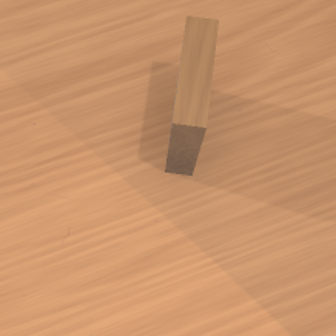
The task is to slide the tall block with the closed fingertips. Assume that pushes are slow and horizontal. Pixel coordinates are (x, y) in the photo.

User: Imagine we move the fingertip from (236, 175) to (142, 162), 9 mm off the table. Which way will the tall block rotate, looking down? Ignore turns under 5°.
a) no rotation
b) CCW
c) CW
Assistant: c
